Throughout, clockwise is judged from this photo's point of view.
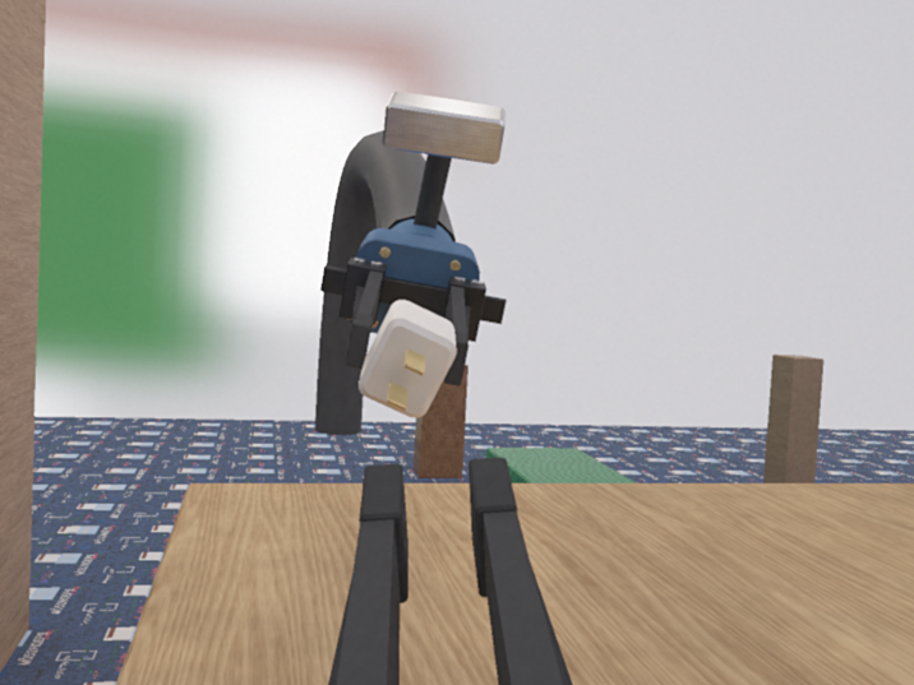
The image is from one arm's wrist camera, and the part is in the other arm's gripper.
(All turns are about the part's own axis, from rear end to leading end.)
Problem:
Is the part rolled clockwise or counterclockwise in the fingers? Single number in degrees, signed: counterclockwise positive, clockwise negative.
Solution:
-16
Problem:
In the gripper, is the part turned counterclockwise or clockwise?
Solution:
clockwise
